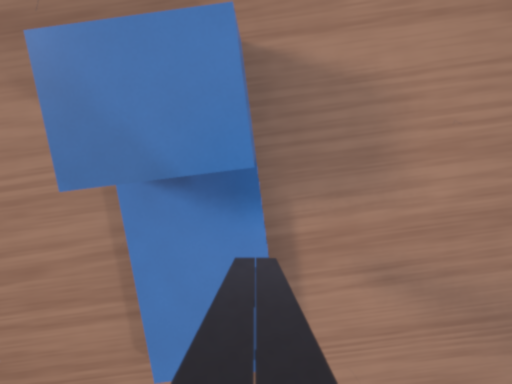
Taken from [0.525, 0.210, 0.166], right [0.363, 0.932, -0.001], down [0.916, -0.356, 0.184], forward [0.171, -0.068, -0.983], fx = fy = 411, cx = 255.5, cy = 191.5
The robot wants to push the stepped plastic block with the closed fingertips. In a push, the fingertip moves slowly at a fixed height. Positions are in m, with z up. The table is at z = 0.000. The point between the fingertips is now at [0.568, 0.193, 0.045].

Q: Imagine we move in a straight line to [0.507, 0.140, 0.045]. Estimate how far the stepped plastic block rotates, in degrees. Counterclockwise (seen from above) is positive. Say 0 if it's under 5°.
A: -14
